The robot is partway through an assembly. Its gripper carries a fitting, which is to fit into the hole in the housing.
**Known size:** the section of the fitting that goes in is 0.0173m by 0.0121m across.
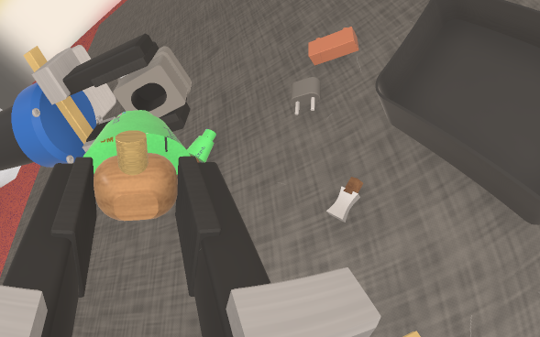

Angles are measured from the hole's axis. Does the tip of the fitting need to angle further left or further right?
Further right

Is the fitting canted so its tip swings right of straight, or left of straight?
Left

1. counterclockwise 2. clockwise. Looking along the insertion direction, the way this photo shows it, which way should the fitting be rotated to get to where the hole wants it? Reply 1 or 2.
1

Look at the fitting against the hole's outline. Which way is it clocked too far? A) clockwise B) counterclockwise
A

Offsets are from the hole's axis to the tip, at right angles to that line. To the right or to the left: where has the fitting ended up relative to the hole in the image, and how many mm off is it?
To the left, 1 mm

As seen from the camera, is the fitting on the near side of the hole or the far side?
far

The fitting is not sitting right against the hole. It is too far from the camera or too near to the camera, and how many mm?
Too far from the camera, by 3 mm.

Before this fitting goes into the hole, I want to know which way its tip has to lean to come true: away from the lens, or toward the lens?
Toward the lens

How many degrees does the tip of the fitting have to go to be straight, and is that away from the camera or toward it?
14°, toward the camera

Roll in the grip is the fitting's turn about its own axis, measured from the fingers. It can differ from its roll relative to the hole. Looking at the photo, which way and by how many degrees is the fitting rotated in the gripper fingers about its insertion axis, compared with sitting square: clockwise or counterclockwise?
counterclockwise, 4°
